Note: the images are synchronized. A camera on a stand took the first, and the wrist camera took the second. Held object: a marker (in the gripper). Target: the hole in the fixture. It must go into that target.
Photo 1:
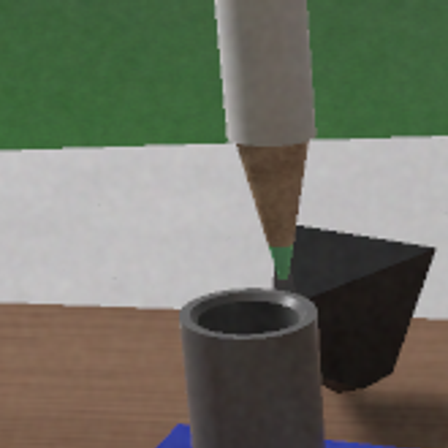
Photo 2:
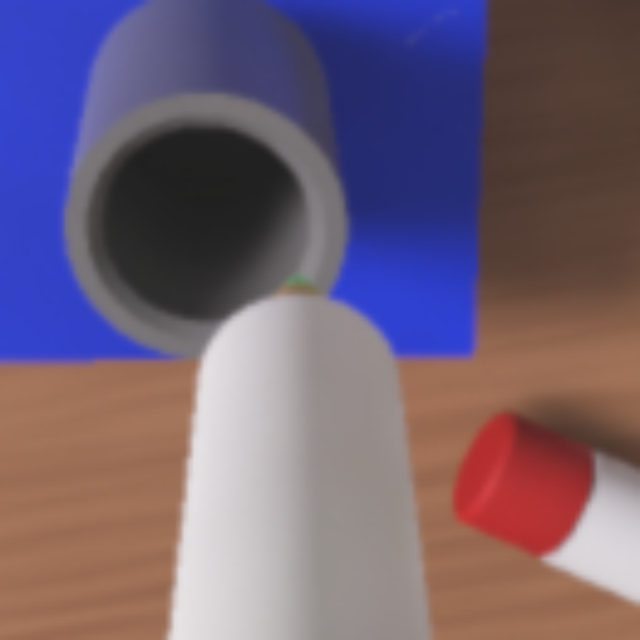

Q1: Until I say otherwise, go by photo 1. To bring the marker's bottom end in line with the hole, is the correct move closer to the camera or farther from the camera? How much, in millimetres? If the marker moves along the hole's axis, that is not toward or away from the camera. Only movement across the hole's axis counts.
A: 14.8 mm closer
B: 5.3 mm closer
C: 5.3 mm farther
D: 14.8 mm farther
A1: C
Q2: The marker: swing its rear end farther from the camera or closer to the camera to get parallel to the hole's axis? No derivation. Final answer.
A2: closer
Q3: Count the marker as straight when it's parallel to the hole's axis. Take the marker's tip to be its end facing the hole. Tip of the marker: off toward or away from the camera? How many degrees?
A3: Toward, 3°
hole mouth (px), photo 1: (248, 312)
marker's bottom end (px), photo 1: (283, 278)
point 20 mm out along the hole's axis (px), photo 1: (240, 219)
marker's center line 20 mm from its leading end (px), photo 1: (275, 180)
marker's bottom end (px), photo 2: (299, 283)
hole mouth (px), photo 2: (206, 230)
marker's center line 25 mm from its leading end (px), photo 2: (299, 373)
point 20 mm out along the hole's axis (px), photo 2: (205, 303)
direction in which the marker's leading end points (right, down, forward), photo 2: [-0.06, -0.40, 0.91]
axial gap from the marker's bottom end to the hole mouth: 9.2 mm
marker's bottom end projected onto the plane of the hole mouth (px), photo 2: (296, 251)
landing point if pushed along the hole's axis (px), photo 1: (286, 321)
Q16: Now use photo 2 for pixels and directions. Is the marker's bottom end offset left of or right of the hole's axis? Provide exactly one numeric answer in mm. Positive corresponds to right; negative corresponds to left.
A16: 8.9
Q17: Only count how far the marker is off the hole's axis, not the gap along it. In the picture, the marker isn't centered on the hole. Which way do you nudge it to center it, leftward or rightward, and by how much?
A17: Leftward, 8.9 mm
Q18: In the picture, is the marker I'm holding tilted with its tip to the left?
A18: No
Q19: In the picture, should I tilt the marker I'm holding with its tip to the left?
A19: Yes
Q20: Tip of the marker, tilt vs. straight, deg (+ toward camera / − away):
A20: -3°
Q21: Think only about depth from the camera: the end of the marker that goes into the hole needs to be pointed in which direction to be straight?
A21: Toward the camera
